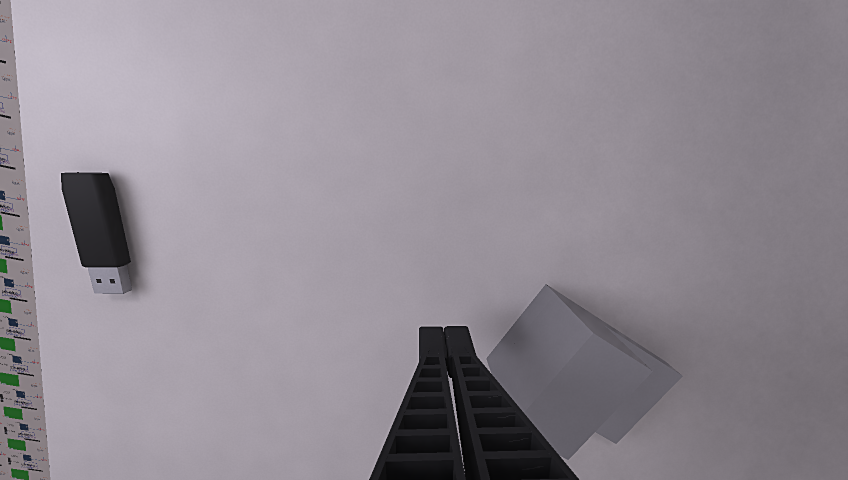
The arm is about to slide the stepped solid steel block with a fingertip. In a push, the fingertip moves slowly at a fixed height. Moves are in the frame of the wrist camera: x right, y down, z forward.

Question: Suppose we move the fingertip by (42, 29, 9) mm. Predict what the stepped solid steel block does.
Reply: It slides, and turns counterclockwise by about 25° (seen from above).

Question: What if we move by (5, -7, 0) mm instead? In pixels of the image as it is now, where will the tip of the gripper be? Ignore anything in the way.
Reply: (456, 316)

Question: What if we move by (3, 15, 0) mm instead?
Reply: (451, 374)

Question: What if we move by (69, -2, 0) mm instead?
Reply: (625, 331)

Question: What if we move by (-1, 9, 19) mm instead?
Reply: (437, 344)
